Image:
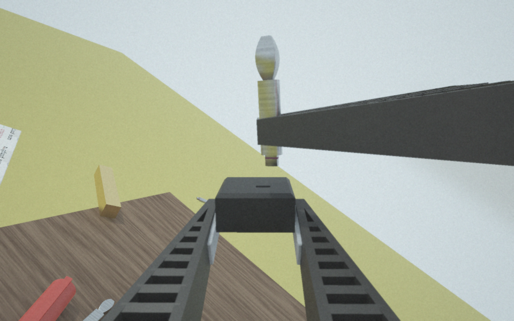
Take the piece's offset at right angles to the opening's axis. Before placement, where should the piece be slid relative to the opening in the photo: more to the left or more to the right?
It should be slid more to the left.

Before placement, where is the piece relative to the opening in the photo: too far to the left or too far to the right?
It's too far to the right.

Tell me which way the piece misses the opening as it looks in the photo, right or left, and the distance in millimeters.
Right, 4 millimeters

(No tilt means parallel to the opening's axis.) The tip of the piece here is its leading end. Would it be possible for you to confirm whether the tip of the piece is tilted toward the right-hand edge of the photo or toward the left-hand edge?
It is tilted toward the right-hand edge.

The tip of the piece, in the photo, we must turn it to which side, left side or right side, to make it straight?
left
